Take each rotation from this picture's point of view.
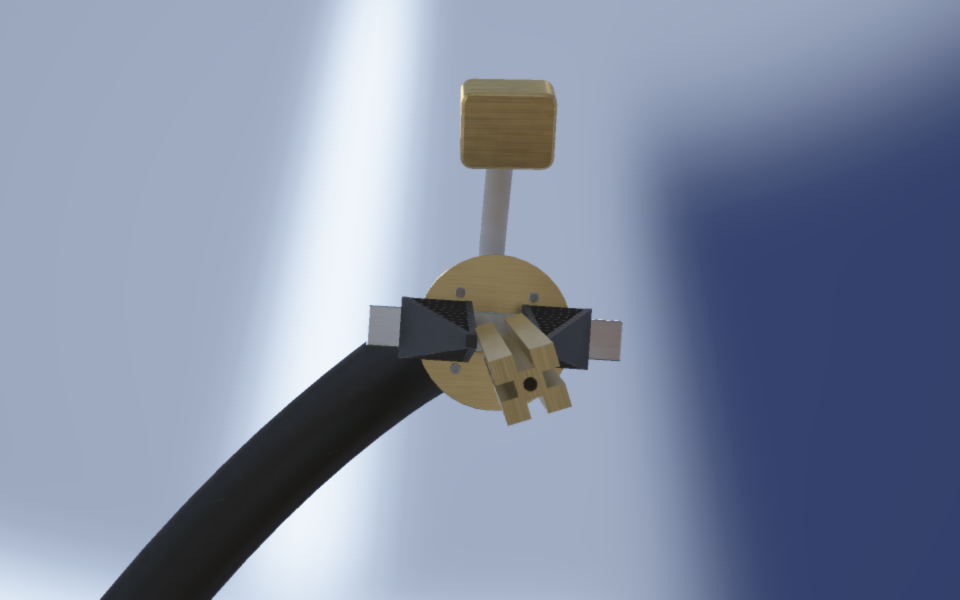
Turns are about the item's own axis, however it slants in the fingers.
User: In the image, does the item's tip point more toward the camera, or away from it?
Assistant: Toward
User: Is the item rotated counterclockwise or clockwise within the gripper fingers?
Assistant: Counterclockwise
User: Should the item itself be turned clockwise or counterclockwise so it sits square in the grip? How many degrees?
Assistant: Clockwise, 21°
